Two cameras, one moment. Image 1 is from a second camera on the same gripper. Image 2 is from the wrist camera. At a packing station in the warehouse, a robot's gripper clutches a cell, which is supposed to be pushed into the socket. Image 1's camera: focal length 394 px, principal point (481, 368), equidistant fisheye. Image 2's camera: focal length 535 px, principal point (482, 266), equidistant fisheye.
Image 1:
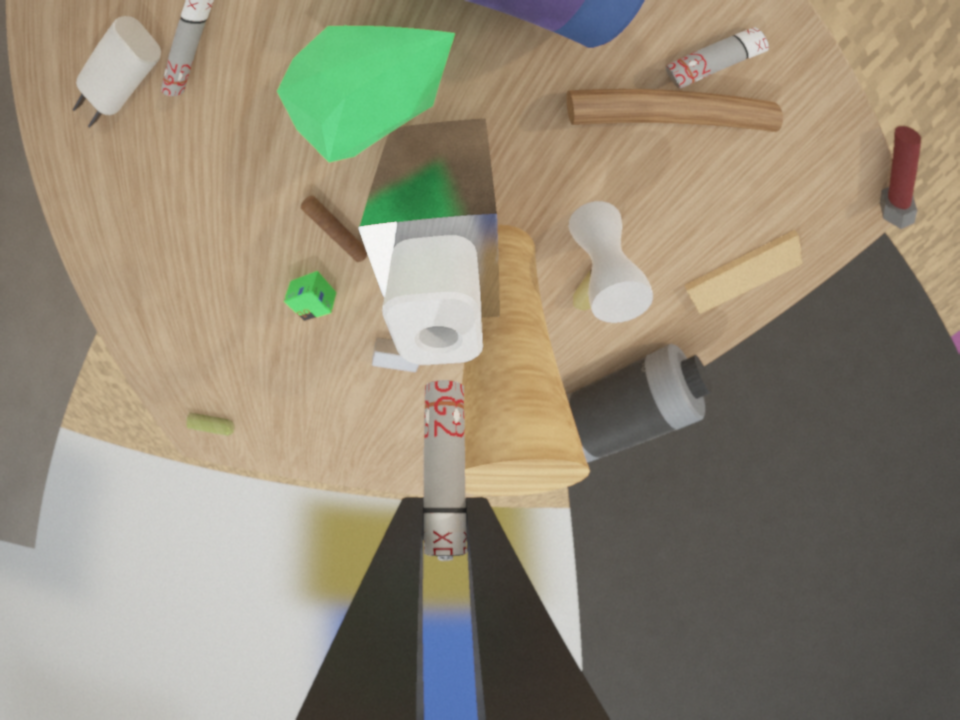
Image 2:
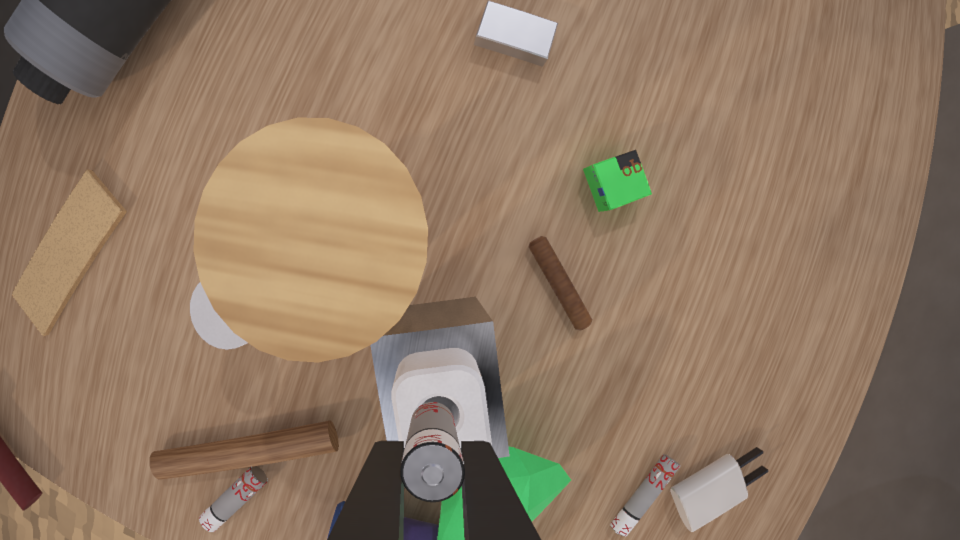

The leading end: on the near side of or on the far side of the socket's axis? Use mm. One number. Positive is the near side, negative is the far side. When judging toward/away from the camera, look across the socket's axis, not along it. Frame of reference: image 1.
-3.0
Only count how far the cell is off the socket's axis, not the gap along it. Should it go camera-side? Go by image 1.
Yes.
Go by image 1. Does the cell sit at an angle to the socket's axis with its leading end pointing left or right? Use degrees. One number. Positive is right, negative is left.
0
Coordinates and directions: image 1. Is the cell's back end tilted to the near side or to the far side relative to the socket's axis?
Far side
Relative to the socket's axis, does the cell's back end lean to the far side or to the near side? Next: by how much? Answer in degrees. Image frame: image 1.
9° to the far side
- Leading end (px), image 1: (444, 385)
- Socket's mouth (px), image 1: (438, 340)
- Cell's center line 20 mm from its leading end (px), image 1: (444, 460)
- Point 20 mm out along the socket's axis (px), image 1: (437, 405)
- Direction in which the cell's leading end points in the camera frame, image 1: [-0.03, -0.93, 0.37]
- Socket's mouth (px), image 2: (439, 417)
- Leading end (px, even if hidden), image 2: (432, 422)
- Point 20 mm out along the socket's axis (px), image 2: (440, 445)
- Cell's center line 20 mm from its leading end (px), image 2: (432, 440)
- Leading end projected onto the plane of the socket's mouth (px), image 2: (432, 406)
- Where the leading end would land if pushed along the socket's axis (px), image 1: (444, 346)
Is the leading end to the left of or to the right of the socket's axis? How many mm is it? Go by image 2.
1.7 mm left
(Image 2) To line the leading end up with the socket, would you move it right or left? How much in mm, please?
1.7 mm right
